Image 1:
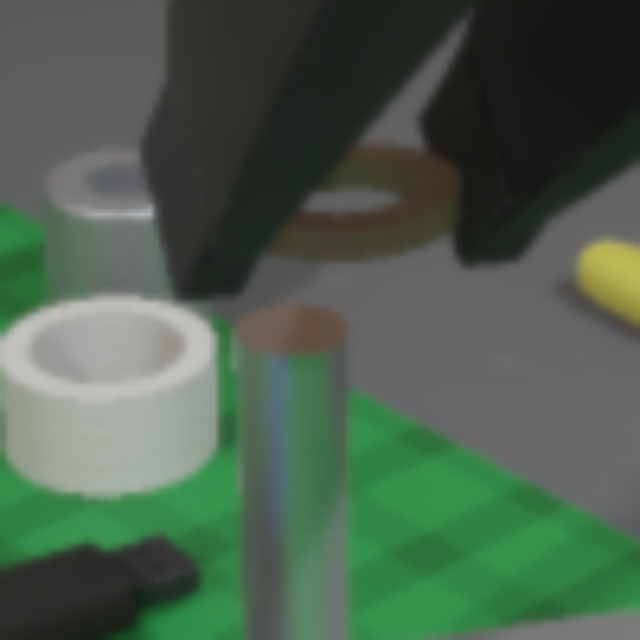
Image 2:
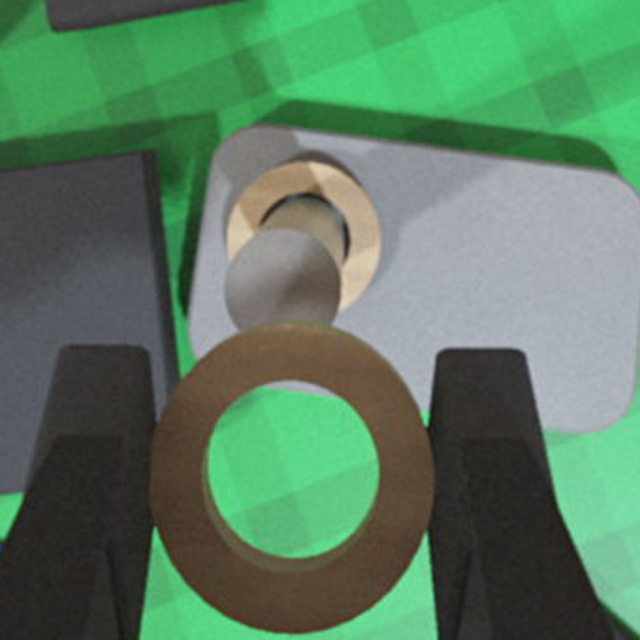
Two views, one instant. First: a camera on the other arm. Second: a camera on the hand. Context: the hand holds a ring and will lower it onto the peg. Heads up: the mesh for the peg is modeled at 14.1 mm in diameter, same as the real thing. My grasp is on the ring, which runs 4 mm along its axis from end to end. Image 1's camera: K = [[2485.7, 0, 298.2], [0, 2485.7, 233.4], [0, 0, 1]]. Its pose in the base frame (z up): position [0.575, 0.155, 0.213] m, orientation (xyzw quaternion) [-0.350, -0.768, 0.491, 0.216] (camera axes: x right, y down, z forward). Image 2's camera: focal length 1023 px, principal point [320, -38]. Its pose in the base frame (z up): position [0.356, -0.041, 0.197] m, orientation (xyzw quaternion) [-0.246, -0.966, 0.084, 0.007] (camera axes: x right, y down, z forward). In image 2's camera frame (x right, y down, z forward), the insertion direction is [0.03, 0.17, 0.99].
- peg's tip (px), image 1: [290, 330]
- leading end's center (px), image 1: [346, 216]
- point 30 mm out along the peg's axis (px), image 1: [287, 105]
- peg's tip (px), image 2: [282, 289]
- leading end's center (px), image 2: [293, 463]
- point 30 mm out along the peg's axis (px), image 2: [262, 339]
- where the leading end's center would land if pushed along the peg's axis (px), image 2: [302, 407]
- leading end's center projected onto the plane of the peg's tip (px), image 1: [347, 374]

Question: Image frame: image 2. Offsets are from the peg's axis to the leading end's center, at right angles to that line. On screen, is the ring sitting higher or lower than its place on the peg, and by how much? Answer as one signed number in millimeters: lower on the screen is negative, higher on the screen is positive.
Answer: -13 mm

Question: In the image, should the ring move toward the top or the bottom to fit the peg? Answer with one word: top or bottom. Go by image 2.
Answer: top

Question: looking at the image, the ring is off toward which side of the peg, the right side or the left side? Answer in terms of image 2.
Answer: the right side
